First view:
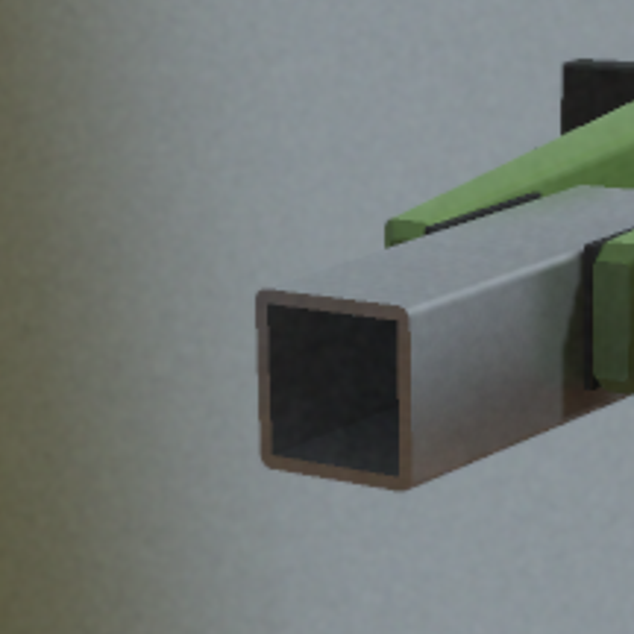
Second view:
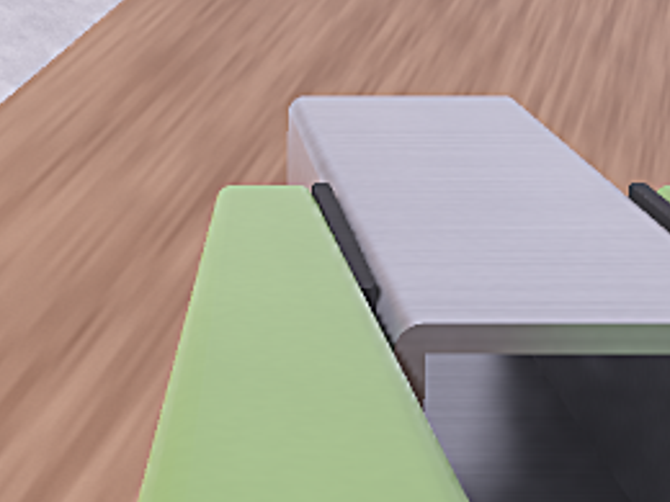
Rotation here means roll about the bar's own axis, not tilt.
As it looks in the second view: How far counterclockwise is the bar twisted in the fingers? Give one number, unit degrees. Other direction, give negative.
0
